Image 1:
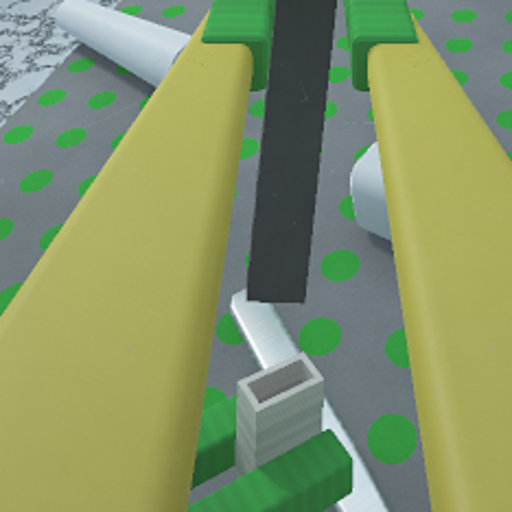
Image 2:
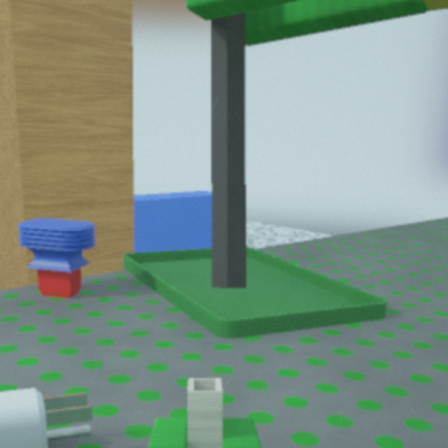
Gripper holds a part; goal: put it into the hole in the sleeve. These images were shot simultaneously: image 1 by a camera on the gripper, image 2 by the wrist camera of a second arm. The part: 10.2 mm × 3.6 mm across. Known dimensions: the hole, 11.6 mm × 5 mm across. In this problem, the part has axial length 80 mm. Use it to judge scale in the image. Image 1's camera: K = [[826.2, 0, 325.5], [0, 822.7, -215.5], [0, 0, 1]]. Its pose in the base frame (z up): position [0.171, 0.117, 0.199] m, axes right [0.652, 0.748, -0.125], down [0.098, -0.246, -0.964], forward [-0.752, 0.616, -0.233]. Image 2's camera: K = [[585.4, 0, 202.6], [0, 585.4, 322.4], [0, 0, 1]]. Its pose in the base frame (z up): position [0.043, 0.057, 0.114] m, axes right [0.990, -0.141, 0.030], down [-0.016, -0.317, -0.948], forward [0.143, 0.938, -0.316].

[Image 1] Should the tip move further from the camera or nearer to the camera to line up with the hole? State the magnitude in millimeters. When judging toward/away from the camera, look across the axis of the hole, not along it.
further, 7.0 mm
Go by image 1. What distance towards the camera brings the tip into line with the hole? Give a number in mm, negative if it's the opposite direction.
-7.0
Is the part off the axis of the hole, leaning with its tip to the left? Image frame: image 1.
yes
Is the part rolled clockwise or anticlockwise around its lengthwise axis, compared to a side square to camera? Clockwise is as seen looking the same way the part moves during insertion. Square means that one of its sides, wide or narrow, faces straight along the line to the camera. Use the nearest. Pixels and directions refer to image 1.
anticlockwise
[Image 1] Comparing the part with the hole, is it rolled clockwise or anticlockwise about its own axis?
clockwise
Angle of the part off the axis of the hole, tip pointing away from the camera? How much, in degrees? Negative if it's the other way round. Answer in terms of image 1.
-3
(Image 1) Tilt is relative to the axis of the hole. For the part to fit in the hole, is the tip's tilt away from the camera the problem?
No
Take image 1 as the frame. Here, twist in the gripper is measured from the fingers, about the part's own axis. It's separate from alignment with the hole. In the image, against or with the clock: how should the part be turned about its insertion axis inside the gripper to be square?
with the clock
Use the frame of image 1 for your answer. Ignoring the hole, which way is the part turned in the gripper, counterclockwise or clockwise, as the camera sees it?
It's turned counterclockwise in the gripper.
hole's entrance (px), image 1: (281, 380)
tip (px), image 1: (275, 295)
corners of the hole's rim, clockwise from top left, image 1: (246, 383), (301, 358), (314, 377), (259, 403)
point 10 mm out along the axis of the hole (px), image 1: (282, 330)
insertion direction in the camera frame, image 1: [-0.04, 0.99, 0.10]
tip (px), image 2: (229, 287)
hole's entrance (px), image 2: (204, 384)
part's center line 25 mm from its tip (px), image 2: (229, 170)
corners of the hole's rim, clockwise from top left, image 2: (194, 379), (215, 379), (216, 390), (193, 390)
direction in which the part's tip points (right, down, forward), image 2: [0.00, 1.00, 0.03]
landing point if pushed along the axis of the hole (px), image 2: (228, 389)
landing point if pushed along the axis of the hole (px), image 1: (271, 413)
